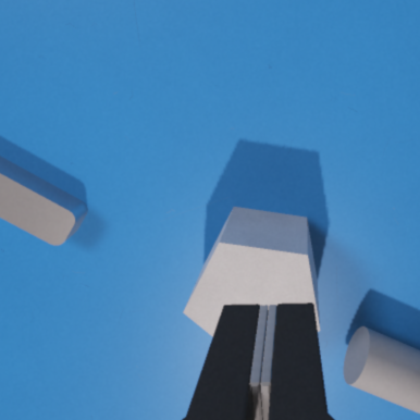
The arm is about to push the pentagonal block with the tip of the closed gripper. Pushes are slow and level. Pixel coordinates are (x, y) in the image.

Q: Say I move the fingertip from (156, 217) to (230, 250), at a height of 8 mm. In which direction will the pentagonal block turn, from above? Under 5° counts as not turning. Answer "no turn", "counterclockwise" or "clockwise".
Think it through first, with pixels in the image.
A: In the image, it goes mostly right.
The center of mass is at (259, 277). Projected to the push's height, it's at (262, 265).
The push's line passes through the center of mass.
Pushing right, through the center of mass, slides it with almost no turn.
Answer: no turn
